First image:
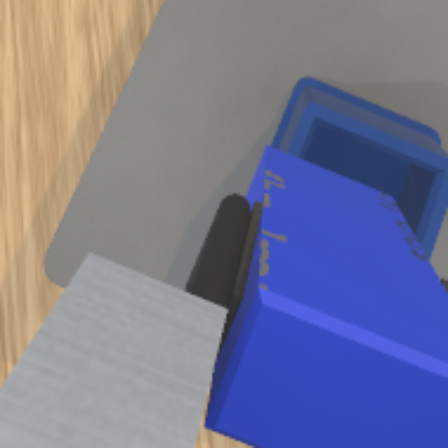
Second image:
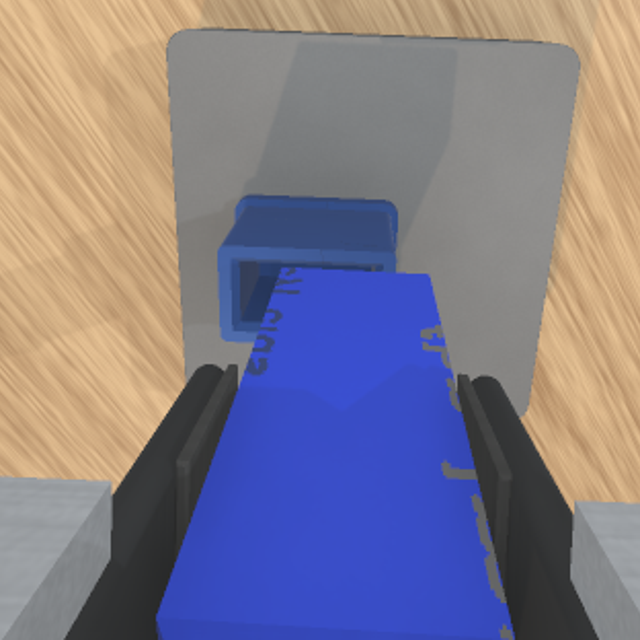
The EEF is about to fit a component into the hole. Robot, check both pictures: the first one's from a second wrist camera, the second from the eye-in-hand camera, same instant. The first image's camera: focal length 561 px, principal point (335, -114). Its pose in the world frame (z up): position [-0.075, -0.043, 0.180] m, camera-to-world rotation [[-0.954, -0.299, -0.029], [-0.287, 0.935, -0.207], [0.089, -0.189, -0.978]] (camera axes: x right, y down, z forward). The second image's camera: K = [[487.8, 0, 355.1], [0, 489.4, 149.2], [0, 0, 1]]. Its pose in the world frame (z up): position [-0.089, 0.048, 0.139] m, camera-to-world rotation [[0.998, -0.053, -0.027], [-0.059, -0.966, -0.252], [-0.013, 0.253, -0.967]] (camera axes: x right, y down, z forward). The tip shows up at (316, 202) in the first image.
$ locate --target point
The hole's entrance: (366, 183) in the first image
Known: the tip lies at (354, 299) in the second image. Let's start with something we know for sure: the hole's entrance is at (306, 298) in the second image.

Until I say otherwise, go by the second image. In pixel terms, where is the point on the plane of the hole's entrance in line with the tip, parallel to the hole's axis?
(354, 278)
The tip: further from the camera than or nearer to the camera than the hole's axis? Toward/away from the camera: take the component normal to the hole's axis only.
nearer
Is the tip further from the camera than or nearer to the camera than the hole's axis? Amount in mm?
5.9 mm nearer
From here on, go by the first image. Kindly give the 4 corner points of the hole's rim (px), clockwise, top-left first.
(318, 125), (438, 175), (415, 243), (292, 192)
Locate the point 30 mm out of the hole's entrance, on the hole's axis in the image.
(391, 241)
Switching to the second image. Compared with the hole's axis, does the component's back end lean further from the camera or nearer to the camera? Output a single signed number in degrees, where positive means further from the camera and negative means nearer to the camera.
0
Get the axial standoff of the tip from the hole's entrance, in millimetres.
8.1
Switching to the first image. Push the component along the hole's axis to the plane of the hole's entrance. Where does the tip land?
(314, 189)
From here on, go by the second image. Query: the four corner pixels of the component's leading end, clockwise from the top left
(287, 269), (423, 276), (419, 329), (287, 322)
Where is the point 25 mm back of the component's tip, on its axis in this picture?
(348, 393)
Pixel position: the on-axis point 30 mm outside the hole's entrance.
(285, 403)
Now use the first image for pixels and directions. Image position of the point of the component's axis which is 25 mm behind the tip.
(327, 259)
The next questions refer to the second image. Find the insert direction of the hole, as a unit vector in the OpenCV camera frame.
[0.01, -0.25, 0.97]
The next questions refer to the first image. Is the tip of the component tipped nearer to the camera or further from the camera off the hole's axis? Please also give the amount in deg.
1 degree nearer
